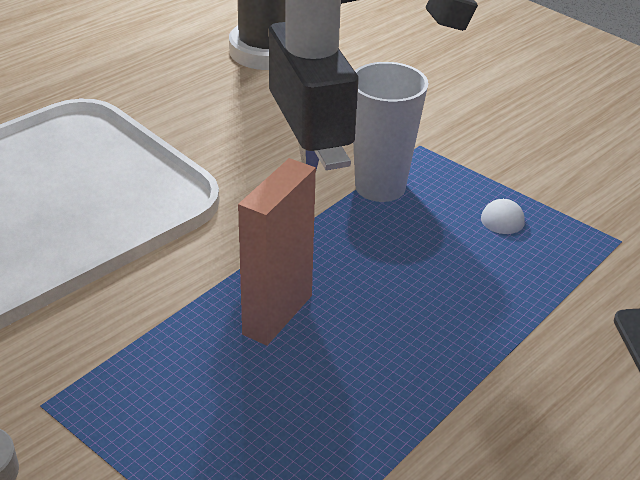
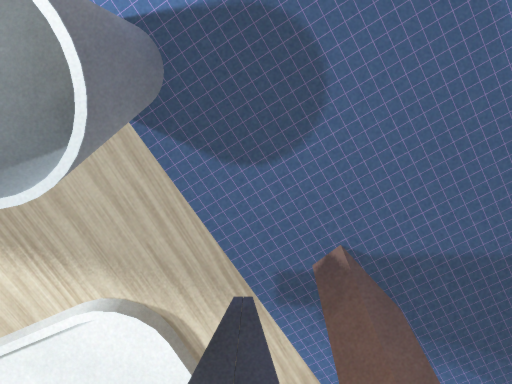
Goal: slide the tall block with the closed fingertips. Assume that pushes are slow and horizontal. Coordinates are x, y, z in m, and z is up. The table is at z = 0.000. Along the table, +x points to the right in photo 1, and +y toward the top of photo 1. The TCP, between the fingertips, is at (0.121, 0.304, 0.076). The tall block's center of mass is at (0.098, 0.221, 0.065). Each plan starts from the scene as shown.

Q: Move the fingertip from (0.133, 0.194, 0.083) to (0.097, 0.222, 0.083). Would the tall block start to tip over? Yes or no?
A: Yes

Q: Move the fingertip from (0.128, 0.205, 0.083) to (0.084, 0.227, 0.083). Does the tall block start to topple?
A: Yes
